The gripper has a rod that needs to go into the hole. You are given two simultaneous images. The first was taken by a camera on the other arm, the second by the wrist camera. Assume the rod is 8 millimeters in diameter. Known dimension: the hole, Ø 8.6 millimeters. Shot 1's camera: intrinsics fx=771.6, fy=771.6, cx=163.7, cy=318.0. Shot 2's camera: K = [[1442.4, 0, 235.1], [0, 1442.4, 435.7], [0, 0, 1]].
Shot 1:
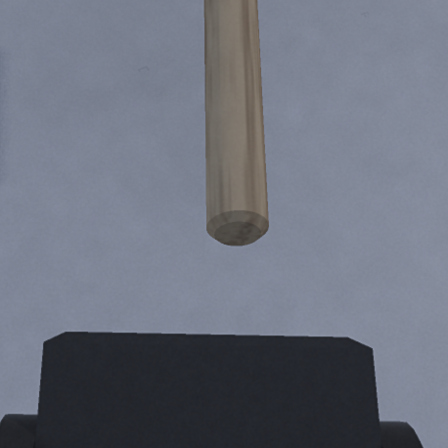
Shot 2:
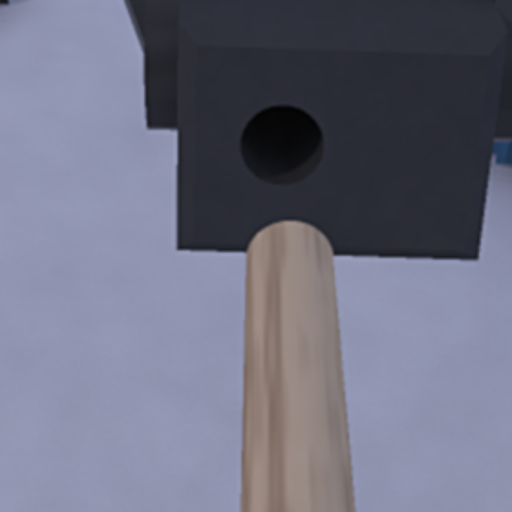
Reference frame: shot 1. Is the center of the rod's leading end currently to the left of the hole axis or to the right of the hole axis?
left

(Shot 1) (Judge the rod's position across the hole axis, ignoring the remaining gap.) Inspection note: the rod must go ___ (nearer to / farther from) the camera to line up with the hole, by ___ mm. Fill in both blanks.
Nearer to, 3 mm

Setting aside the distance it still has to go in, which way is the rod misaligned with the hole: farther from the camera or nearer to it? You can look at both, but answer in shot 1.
Farther

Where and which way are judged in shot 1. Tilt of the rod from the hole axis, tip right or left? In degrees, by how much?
0 degrees

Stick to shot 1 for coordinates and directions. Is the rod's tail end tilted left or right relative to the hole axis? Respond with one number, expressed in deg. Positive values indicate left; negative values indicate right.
0

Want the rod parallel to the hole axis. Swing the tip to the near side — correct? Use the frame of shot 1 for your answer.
no
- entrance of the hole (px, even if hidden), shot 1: (249, 366)
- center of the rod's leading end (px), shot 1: (237, 234)
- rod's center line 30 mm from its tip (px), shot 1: (232, 55)
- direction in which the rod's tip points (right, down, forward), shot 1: [-0.01, 0.90, -0.43]
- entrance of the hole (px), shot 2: (282, 145)
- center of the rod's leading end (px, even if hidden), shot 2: (289, 255)
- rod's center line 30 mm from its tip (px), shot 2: (295, 441)
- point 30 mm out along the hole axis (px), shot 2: (286, 271)
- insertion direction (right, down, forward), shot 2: [0.02, -0.53, 0.85]
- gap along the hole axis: 19 mm
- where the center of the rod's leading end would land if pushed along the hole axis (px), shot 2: (286, 178)
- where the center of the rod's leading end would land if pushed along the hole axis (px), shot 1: (240, 376)

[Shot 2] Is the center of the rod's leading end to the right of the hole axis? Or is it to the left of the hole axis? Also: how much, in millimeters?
0 mm

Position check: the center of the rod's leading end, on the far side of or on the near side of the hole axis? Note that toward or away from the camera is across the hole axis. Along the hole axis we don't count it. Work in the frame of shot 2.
far side
